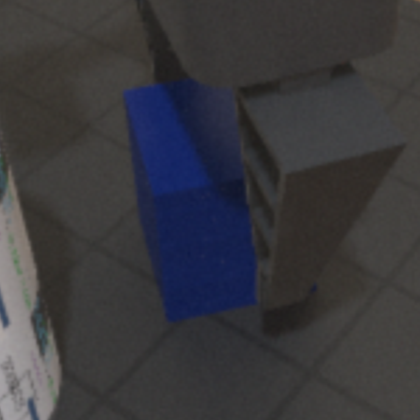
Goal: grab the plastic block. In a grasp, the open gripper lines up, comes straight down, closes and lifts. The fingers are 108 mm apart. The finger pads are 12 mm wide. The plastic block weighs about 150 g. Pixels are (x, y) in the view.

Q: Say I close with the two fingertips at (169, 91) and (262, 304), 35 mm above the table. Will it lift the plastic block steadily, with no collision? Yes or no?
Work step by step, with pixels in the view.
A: Way in: clear.
The fingers overlap it by 26 mm from their tips.
Width at the pads: 52 mm
Once gripped, the pads press on it head-on.
Weight: about 150 g
Center of mass: (221, 193), 4 mm horizontally from the middle of where it's gripped
The pads can hold that.
Answer: Yes
